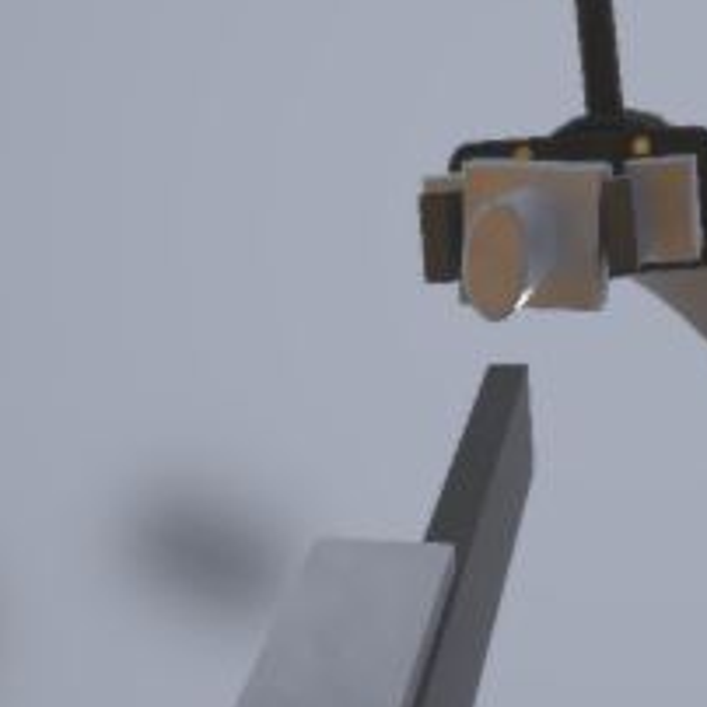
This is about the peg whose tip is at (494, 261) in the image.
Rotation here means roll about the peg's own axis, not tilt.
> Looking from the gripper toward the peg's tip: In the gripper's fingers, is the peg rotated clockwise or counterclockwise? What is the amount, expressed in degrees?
counterclockwise, 6 deg

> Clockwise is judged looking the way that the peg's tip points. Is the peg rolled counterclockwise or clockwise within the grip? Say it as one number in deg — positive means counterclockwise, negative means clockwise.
+6

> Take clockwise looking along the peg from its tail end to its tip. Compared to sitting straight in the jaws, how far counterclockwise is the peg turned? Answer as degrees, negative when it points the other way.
+6

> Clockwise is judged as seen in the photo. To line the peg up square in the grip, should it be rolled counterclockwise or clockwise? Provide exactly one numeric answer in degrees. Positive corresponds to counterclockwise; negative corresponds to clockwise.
+6
